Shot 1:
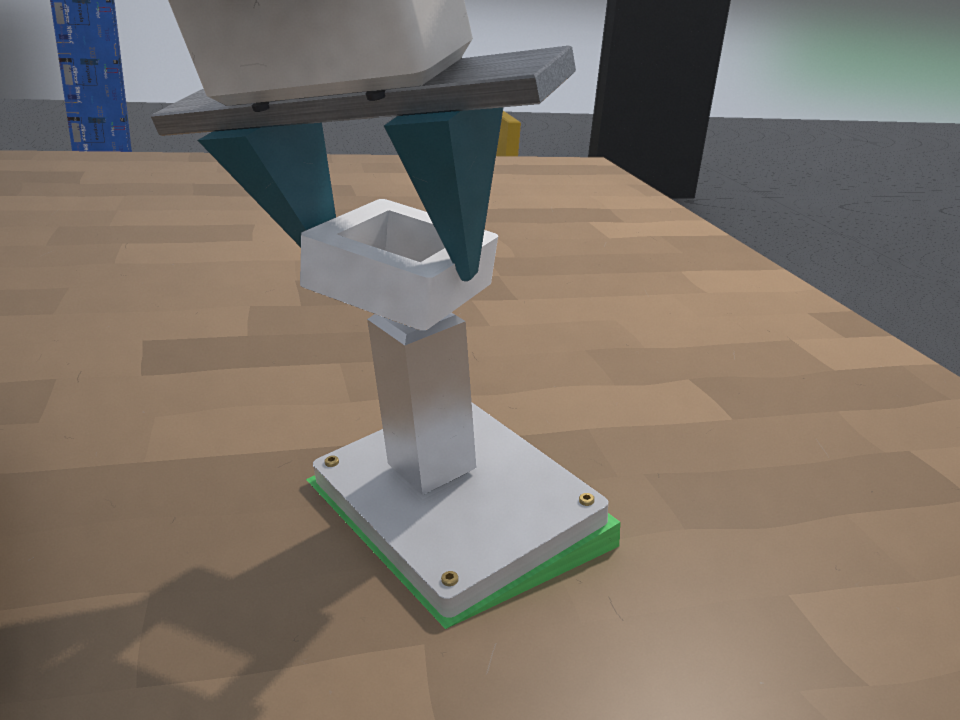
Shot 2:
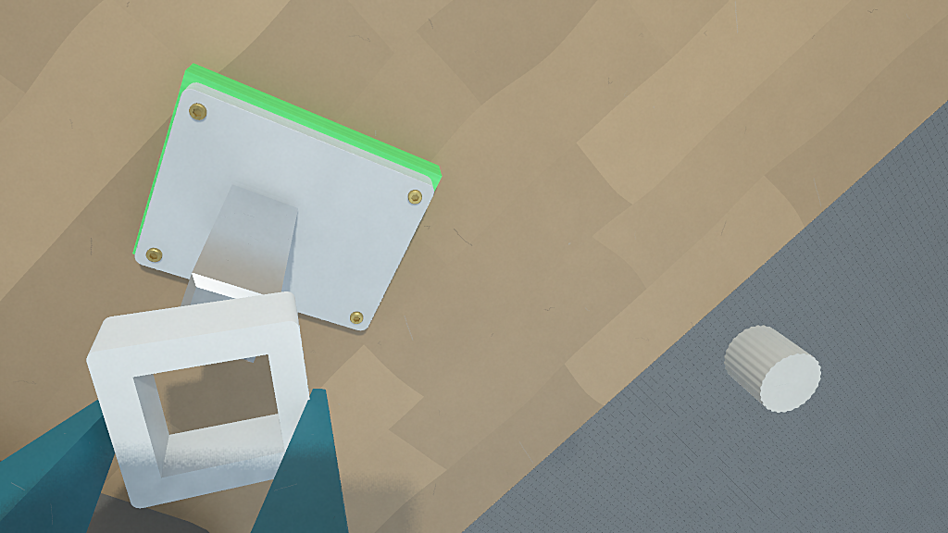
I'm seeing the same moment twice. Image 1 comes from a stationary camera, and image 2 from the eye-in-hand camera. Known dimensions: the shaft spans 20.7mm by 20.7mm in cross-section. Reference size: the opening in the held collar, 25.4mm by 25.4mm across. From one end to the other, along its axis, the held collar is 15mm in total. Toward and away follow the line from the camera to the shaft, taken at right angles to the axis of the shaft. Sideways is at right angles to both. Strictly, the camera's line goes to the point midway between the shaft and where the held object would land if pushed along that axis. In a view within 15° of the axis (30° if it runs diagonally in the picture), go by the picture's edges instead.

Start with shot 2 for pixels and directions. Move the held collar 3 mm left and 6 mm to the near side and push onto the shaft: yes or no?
No. Swing the held collar's tail end 6° left and 9° to the far side, pivoting on its leading end. Roll it 26° clockwise, as seen from its tail end. Then make that move, and slide it straight on.
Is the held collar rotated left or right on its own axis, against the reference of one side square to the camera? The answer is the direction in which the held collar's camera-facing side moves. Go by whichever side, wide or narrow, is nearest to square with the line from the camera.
Left
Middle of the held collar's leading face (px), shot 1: (398, 284)
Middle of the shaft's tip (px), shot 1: (415, 314)
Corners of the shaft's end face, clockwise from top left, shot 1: (375, 313), (423, 295), (455, 314), (406, 334)
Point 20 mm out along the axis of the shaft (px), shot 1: (408, 250)
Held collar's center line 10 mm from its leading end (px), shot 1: (402, 250)
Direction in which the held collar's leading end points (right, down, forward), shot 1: [-0.13, 0.86, 0.50]
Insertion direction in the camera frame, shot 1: [0.05, 0.85, 0.52]
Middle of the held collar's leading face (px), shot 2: (217, 378)
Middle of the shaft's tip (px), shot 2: (222, 324)
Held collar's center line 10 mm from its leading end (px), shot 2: (215, 403)
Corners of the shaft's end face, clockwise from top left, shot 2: (196, 286), (267, 308), (246, 359), (177, 341)
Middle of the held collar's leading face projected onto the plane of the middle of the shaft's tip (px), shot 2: (227, 346)
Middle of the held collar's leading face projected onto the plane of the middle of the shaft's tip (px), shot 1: (403, 324)
